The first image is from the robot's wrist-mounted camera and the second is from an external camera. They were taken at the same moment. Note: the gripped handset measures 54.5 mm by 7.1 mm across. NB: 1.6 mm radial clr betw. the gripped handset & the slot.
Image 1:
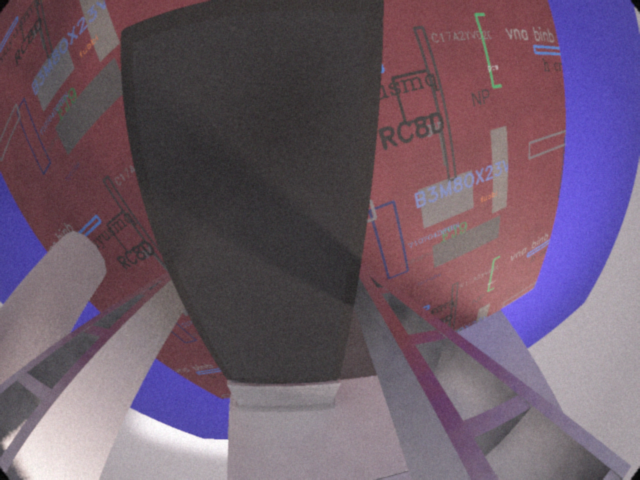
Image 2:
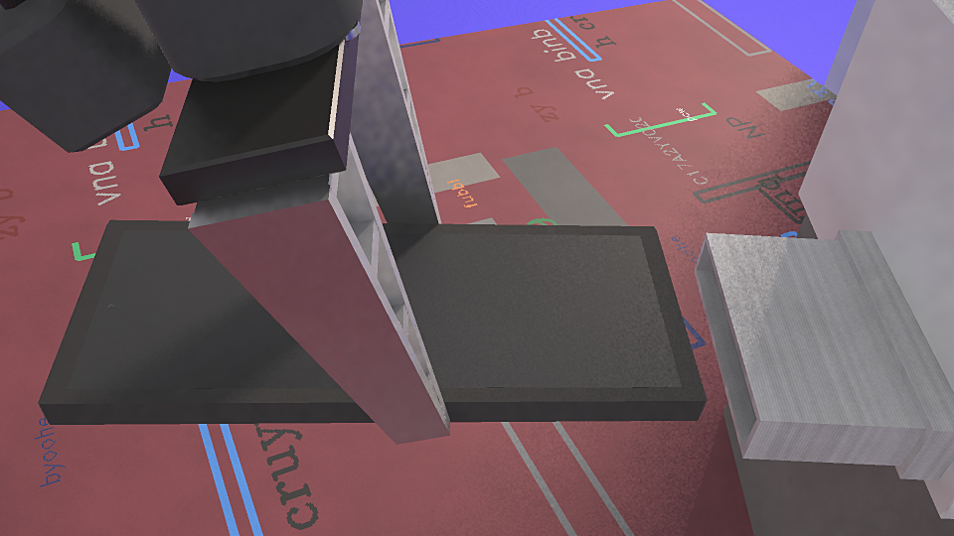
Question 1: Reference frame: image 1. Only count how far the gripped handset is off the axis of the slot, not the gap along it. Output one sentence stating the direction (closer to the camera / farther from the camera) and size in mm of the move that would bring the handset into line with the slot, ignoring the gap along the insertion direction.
Move it 6 mm farther from the camera.
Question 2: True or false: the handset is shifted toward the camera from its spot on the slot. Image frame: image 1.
True
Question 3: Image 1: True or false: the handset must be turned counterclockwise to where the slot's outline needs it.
True
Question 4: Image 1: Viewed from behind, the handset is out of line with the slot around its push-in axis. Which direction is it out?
Clockwise
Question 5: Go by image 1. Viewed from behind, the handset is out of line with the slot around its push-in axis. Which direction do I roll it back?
Counterclockwise
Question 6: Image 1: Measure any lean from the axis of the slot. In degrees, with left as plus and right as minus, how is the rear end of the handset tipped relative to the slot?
+4°
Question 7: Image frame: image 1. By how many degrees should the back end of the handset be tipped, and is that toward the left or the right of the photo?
4°, toward the right.
